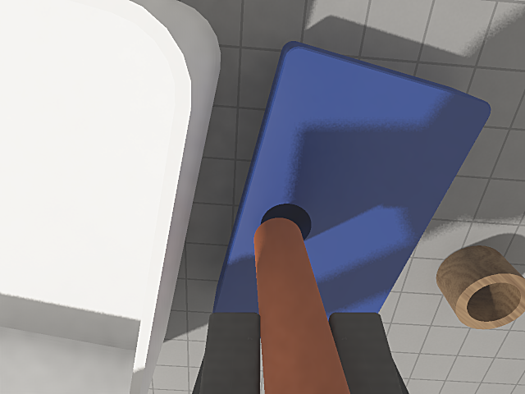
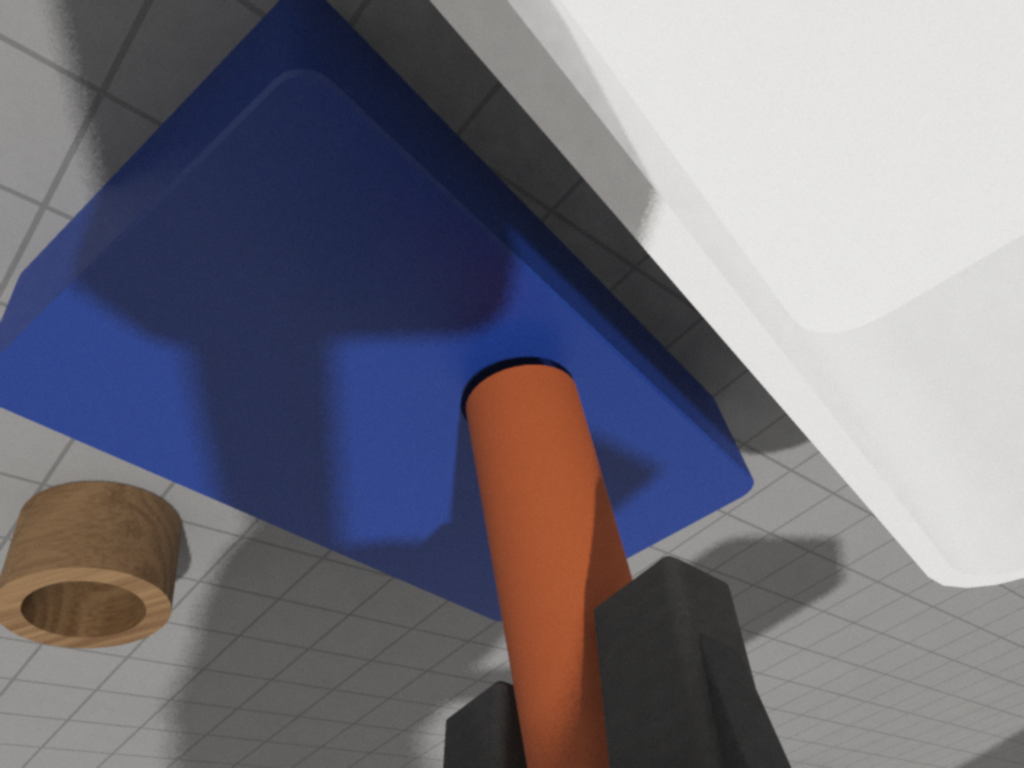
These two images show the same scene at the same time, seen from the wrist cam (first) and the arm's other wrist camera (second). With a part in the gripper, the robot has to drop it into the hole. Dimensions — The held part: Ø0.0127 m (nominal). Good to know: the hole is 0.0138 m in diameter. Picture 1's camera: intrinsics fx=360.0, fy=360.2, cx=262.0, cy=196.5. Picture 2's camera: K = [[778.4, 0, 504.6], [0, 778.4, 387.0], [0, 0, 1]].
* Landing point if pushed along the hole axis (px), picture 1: (277, 232)
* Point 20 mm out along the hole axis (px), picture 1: (290, 274)
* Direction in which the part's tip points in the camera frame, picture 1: [-0.06, -0.42, 0.91]
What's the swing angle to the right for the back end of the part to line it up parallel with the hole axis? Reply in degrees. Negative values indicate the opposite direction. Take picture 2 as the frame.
1
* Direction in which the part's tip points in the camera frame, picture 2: [-0.17, -0.77, 0.62]
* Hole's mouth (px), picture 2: (518, 398)
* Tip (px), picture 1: (277, 238)
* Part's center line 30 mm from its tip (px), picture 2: (582, 666)
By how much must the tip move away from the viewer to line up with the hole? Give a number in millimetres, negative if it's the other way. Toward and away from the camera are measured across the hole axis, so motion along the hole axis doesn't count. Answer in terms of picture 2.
3.0
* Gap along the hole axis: 3.3 mm
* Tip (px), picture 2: (521, 402)
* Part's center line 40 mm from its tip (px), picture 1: (301, 367)
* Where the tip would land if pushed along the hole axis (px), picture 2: (516, 381)
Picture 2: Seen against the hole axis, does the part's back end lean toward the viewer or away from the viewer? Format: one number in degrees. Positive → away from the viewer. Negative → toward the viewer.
4
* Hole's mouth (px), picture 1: (285, 225)
